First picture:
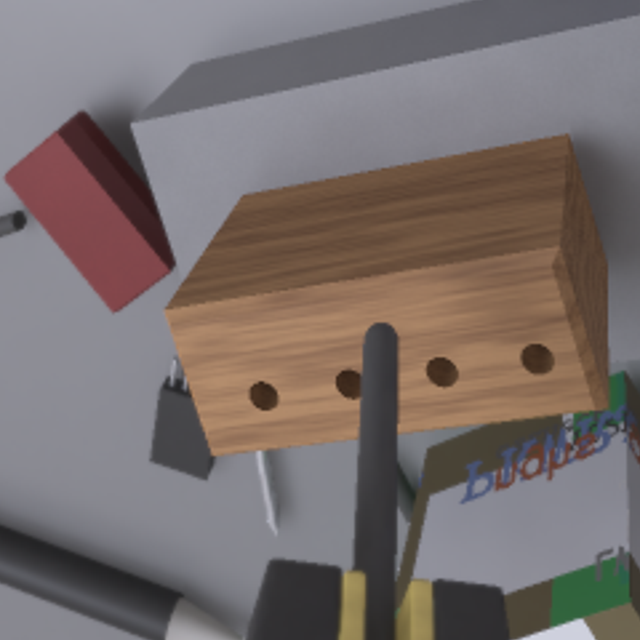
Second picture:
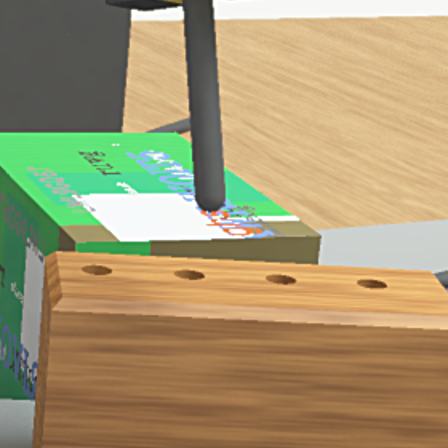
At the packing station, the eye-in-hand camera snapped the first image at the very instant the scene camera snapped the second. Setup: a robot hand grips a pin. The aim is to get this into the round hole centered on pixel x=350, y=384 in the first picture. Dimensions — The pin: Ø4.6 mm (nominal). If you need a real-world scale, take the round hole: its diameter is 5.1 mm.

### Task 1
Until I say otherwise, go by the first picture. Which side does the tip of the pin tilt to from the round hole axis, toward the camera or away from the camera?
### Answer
toward
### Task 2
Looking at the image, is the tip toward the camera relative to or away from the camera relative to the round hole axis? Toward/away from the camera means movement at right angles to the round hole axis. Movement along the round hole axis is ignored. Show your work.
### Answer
The first picture: tip at (381, 326), round hole at (350, 384)
The second picture: tip at (211, 212), round hole at (281, 279)
Let g be the gap along the axis, d the offset away from the first picture's camera, and s the offset to the right in the first picture
s ≈ 1.4 mm
In the first picture it looks -7.4 mm out along the axis: 0.68 g + 0.73 d = -7.4
In the second picture it looks 8.7 mm out along the axis: 0.95 g + 0.28 d + 0.12 s = 8.7
Solving: g = 16.5 mm, d = -25.5 mm
So: toward
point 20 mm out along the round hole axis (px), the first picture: (311, 497)
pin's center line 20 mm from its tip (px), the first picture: (376, 489)
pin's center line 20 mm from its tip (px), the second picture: (202, 77)
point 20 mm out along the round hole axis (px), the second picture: (294, 160)
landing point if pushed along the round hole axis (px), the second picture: (200, 316)
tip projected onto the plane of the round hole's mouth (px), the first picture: (407, 250)
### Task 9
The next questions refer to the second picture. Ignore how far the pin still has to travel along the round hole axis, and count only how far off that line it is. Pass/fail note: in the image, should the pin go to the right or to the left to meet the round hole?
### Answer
To the right
